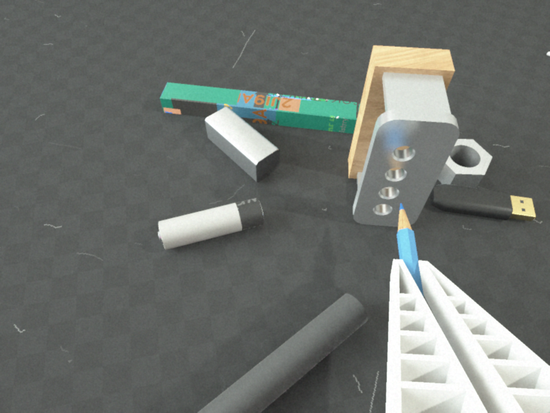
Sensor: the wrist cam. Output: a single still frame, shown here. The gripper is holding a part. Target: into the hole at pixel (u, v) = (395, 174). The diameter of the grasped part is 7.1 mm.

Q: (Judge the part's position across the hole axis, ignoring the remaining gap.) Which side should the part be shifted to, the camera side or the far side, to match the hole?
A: The camera side, 12.3 mm.
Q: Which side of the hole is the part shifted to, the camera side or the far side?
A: The far side, 12.3 mm.
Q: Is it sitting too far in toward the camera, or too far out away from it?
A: Too far out away from it
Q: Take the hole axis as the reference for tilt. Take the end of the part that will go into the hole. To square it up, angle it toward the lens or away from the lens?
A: Toward the lens
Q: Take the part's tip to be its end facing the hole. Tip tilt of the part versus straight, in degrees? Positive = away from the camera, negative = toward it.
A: +3°
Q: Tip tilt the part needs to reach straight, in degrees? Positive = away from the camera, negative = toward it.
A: -3°
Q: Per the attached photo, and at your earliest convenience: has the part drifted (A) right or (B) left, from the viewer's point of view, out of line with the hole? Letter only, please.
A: A
